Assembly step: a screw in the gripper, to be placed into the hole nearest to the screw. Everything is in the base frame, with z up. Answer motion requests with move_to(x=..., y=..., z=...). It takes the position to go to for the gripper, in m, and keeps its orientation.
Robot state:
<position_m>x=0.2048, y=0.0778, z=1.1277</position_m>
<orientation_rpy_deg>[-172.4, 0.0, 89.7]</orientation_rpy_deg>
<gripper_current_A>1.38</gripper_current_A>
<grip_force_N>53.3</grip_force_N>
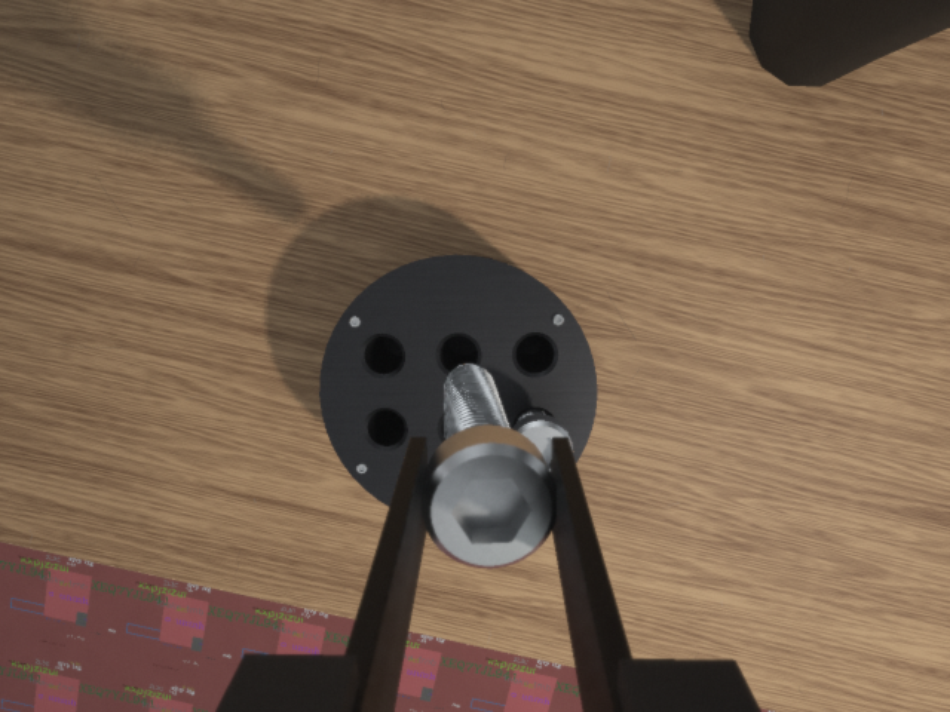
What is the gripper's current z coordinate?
1.1277 m

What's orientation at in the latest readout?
[-172.4, 0.0, 89.7]
